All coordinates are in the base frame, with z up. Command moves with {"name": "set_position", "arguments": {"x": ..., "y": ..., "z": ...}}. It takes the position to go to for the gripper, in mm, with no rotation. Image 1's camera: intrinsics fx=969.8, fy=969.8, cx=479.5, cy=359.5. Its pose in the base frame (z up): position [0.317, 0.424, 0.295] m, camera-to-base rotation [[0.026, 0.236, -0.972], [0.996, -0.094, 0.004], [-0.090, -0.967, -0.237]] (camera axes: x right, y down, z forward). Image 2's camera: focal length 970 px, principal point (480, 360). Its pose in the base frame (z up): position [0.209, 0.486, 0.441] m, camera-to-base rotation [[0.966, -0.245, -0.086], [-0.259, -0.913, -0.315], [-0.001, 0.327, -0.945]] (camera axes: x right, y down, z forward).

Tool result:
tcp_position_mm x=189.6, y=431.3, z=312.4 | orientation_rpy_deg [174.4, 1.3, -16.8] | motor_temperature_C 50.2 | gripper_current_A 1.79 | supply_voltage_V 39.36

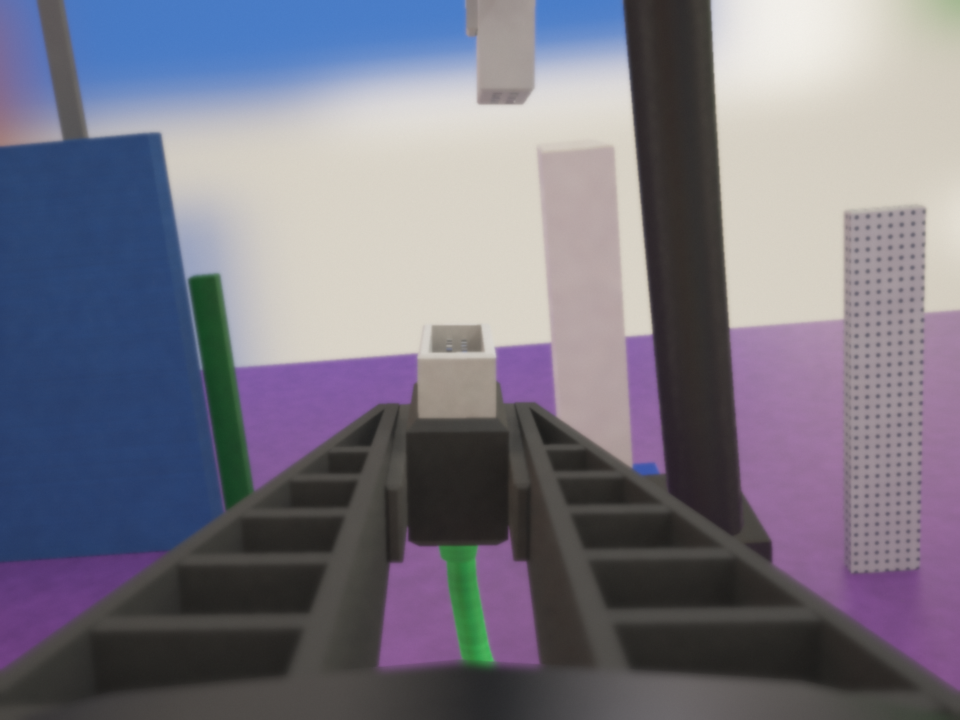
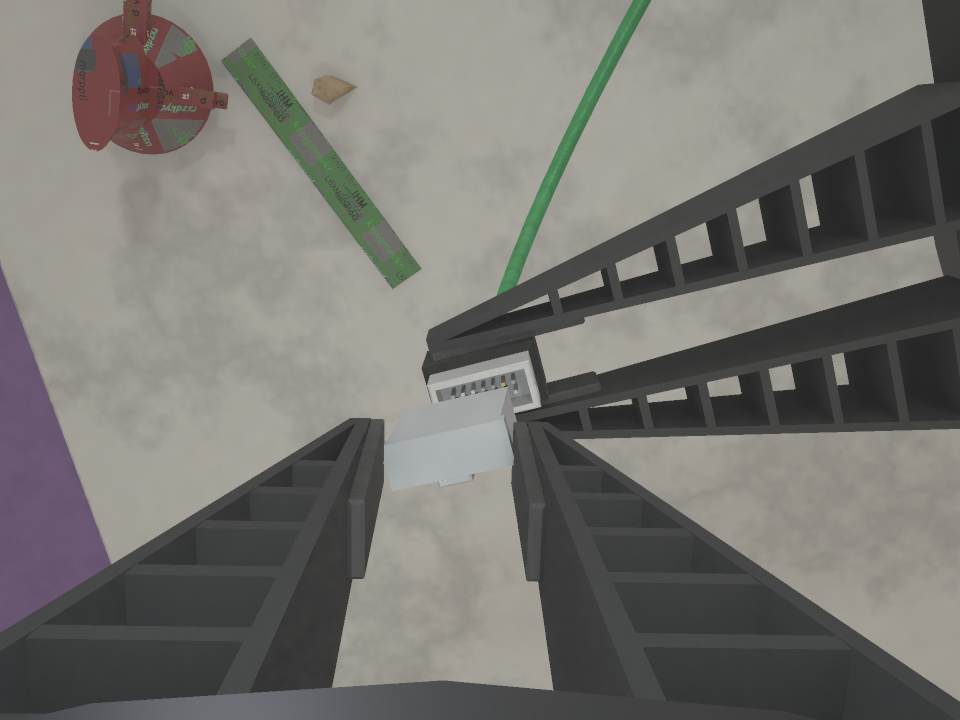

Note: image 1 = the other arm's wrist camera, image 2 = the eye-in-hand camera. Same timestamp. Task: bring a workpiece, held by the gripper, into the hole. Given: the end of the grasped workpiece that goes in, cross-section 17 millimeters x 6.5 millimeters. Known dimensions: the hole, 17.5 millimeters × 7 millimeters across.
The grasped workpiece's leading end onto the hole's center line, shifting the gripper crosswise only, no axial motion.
{"name": "set_position", "arguments": {"x": 191.0, "y": 425.1, "z": 313.0}}
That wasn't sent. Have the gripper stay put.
{"name": "set_position", "arguments": {"x": 189.6, "y": 431.3, "z": 312.4}}
